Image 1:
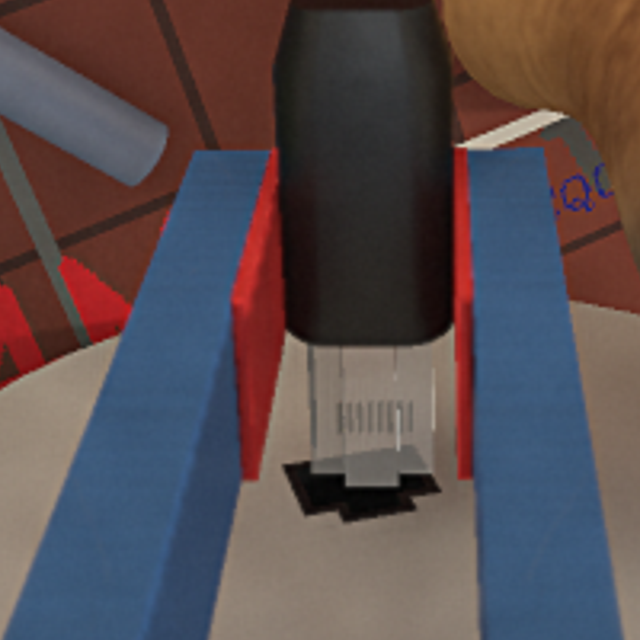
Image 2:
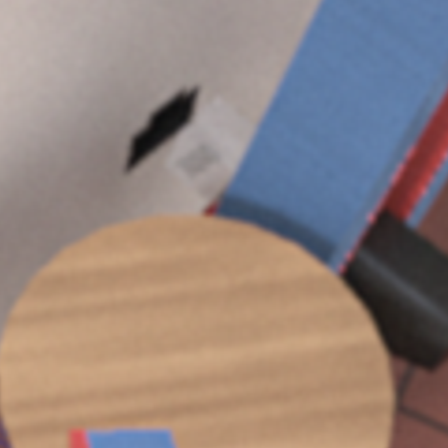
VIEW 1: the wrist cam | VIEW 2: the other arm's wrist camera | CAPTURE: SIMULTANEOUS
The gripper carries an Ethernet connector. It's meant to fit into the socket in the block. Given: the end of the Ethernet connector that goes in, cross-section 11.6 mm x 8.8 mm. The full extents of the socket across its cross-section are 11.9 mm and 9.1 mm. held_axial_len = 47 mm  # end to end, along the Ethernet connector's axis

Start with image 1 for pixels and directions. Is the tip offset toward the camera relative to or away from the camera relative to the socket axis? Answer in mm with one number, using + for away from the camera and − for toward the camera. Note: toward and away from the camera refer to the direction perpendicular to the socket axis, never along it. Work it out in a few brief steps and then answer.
Image 1: tip at [374, 455], socket at [360, 478]
Image 2: tip at [194, 133], socket at [162, 129]
Let g be the gap along the axis, d the offset away from image 1's camera, and s the offset to the right in image 1
s ≈ 1.3 mm
In image 1 it looks 2.2 mm out along the axis: 0.83 g + 0.55 d = 2.2
In image 2 it looks -2.4 mm across the axis (down is positive): 0.76 d + 0.65 s = -2.4
Solving: g = 5.5 mm, d = -4.3 mm
Final answer: -4.3
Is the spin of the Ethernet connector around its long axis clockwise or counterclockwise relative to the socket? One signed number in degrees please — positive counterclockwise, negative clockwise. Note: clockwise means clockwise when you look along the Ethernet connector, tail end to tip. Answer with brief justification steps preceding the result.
Across its tip, its midline runs from [315, 456] to [433, 455]
Matched to the socket, that would run from [317, 467] to [430, 444]
So it's rolled about 19° clockwise
Final answer: -19
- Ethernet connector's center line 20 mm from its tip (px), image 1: [369, 272]
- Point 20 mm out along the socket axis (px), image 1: [364, 302]
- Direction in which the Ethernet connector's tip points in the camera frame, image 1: [0.01, 0.94, 0.34]
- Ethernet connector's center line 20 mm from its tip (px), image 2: [305, 218]
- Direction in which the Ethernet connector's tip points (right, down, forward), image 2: [-0.72, -0.62, 0.31]
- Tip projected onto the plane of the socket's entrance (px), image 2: [166, 110]
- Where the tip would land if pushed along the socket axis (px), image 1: [373, 503]
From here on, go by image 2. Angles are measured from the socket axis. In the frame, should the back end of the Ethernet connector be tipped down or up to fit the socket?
down
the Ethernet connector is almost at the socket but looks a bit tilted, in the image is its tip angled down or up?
its tip is angled down.
